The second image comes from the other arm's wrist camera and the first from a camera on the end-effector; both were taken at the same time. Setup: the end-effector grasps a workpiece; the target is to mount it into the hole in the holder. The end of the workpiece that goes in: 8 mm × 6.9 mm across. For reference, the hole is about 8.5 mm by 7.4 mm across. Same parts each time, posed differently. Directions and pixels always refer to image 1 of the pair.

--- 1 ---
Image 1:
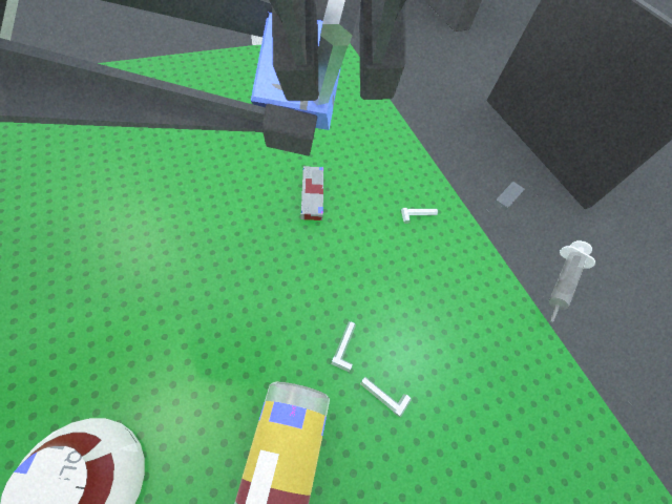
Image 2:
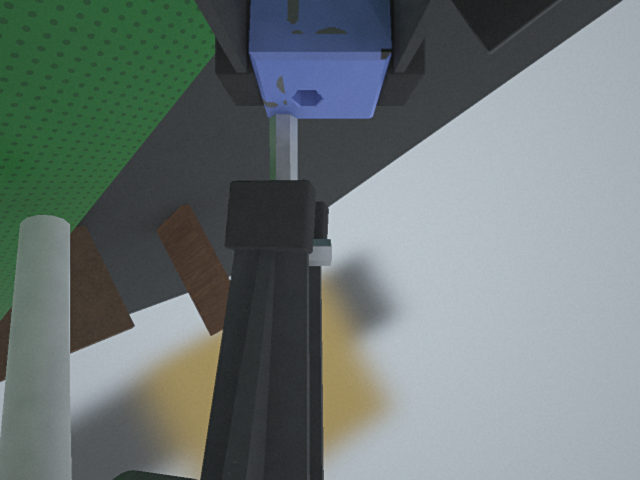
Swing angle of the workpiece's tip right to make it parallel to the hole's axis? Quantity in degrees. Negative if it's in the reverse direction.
11
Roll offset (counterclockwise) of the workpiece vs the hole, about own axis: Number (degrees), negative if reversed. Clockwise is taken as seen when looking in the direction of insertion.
-4
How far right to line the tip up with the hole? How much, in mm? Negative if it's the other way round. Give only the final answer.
-4.3
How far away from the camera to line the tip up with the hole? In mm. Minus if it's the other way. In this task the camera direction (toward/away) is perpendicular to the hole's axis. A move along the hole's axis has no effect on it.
9.5
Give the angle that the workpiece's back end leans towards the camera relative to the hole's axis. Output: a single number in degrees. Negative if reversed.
4

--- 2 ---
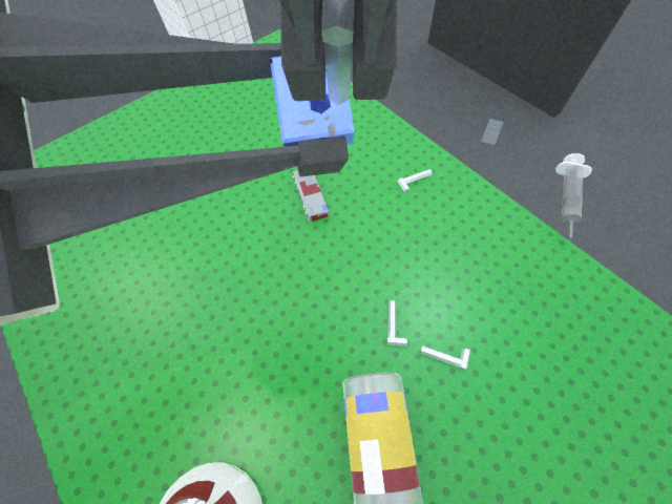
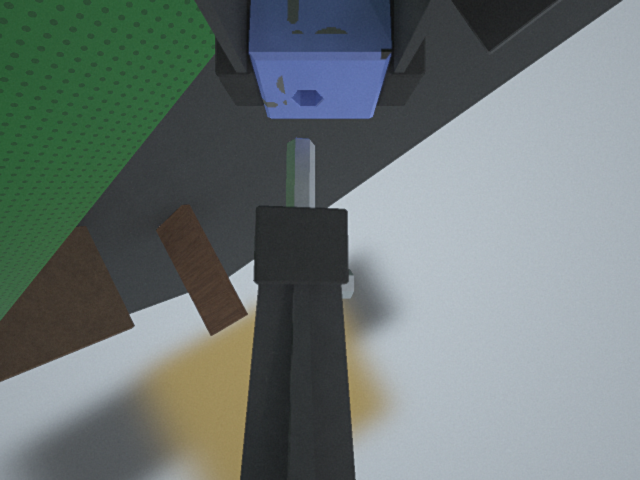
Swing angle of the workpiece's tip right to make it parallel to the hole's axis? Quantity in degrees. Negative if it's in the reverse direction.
0
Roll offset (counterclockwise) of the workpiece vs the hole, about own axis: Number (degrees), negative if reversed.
-11
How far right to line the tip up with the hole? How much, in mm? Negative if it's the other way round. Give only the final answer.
-7.0
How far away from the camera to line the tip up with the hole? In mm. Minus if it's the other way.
1.5
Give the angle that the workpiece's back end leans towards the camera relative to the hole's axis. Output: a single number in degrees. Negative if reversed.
0

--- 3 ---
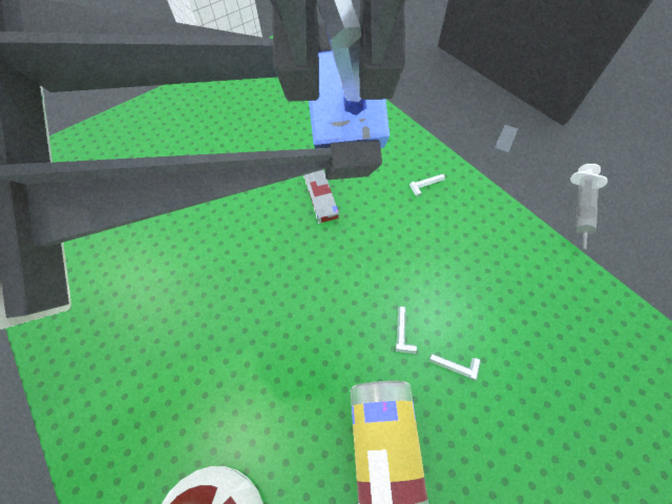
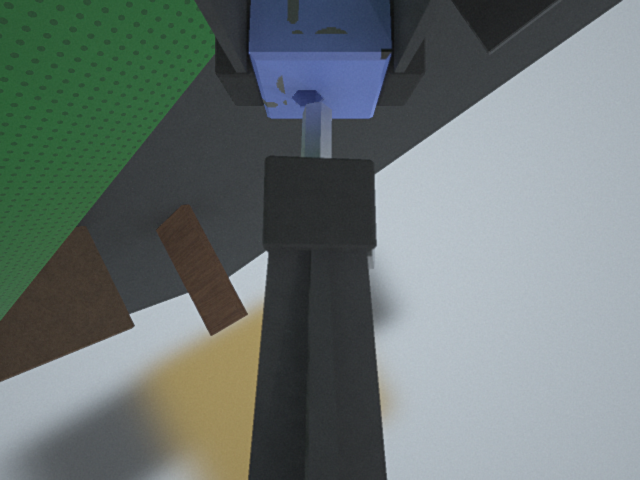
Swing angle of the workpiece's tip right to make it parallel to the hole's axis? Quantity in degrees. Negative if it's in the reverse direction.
-7
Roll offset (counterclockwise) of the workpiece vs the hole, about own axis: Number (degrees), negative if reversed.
14
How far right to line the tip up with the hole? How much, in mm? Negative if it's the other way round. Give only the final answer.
0.5
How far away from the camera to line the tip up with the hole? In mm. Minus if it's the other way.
-2.6
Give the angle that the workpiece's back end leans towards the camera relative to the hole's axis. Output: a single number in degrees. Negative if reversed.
2

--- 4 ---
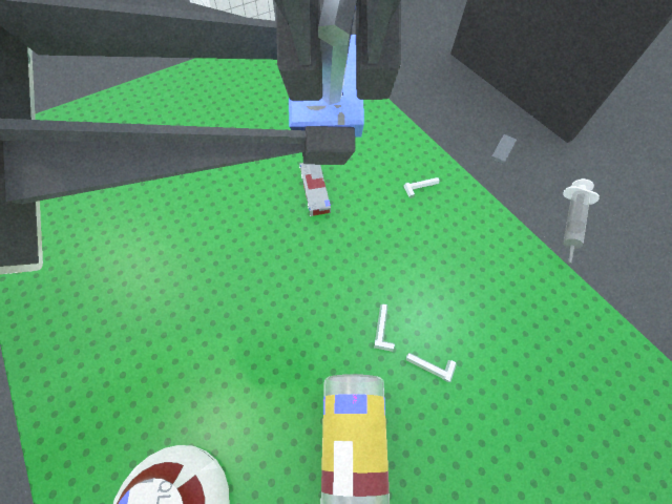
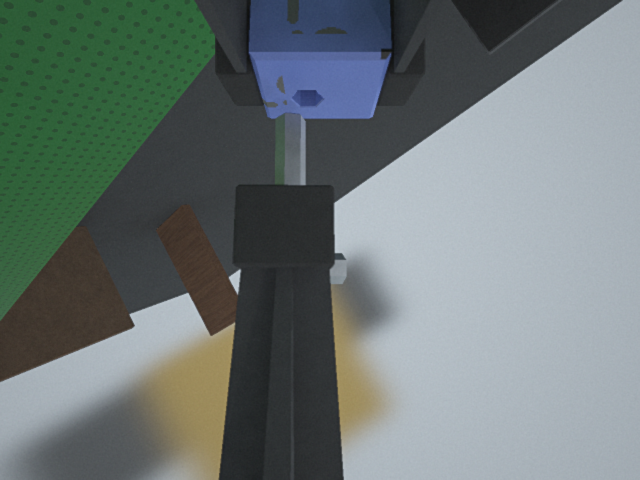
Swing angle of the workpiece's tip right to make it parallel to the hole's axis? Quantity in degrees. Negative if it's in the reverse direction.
4
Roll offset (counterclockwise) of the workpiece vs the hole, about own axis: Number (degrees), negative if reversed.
-14
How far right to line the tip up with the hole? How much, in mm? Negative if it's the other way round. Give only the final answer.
0.5
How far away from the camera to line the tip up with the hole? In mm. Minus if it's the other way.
4.3
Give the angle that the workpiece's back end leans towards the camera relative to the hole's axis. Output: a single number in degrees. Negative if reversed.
0

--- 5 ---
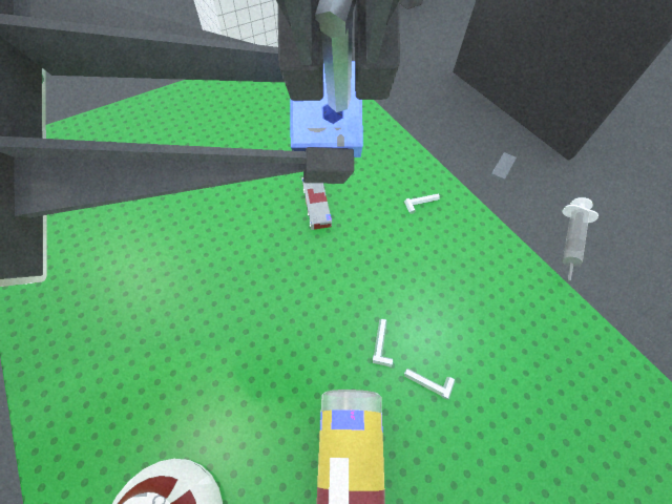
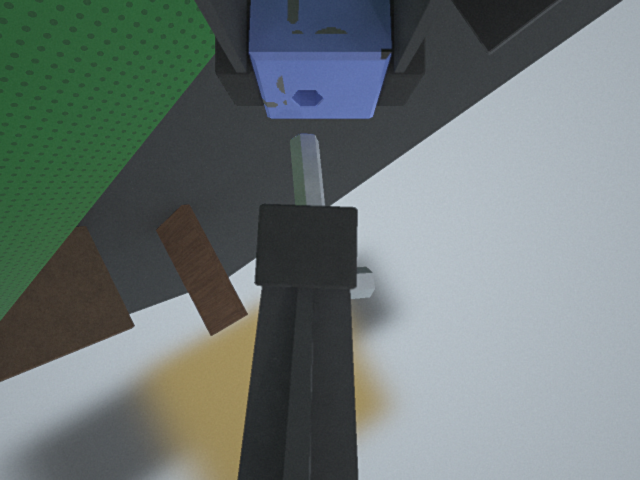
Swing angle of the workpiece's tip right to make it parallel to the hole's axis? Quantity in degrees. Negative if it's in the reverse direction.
0
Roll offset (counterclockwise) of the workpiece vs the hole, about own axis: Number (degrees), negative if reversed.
-17
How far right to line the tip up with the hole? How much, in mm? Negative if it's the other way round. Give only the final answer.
-2.5
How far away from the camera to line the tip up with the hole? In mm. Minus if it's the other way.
1.0
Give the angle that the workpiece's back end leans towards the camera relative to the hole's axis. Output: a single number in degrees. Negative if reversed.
-5

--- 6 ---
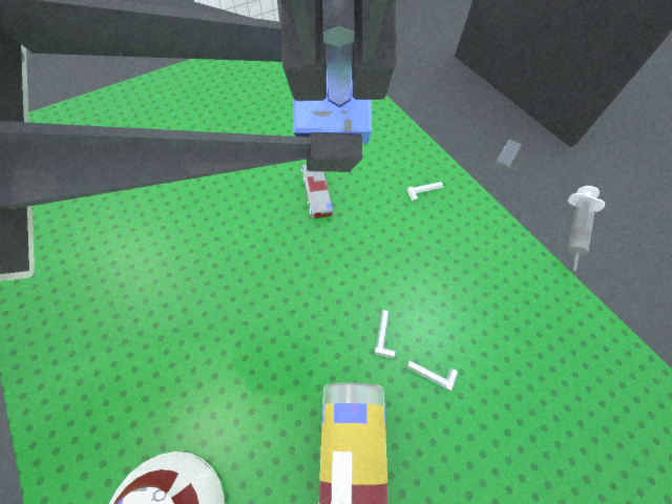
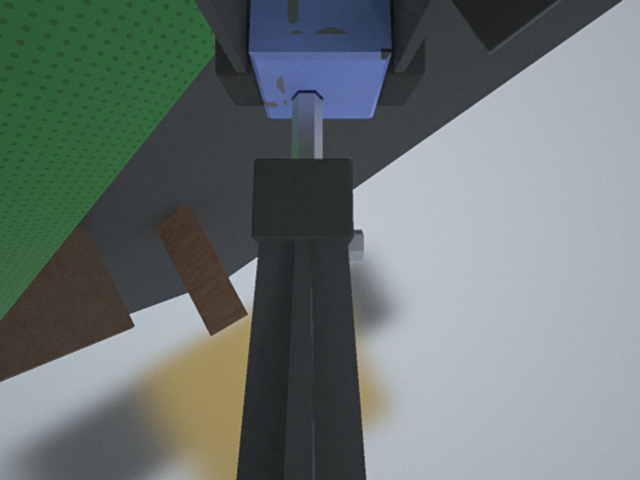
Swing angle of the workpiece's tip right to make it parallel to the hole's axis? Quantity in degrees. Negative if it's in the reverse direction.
0
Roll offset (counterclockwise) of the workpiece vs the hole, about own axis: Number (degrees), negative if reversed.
0
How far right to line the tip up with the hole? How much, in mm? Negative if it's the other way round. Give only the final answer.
0.0
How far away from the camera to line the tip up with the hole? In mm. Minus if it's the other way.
0.0
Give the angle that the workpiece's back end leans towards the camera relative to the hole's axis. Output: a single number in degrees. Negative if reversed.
0
